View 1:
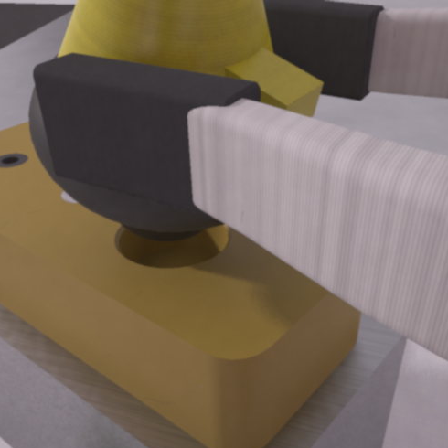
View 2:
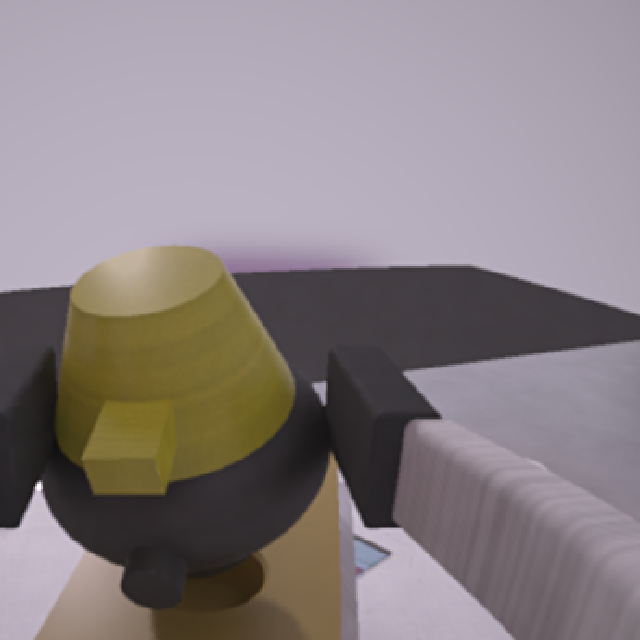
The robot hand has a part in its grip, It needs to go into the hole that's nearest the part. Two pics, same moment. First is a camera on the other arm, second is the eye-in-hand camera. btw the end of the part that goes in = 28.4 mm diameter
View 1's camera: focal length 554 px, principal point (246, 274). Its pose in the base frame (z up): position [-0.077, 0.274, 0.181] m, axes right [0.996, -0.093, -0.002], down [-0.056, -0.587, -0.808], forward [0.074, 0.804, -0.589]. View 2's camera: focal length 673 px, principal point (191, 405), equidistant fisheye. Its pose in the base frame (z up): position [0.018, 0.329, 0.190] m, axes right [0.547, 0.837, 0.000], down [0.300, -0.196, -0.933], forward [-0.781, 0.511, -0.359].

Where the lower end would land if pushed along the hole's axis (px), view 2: (201, 564)
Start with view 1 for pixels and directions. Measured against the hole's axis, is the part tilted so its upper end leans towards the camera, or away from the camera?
Towards
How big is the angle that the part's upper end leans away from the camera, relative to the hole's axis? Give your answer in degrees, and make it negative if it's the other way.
-17
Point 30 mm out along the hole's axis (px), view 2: (202, 448)
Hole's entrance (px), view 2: (201, 569)
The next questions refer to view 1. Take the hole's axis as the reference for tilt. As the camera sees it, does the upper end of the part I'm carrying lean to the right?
Yes
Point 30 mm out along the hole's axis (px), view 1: (163, 124)
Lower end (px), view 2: (201, 530)
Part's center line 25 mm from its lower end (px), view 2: (182, 443)
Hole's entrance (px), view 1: (173, 234)
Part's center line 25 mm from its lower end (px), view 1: (168, 120)
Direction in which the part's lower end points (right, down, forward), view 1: [-0.16, 0.61, 0.77]
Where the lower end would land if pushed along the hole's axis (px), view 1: (167, 232)
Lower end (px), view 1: (164, 201)
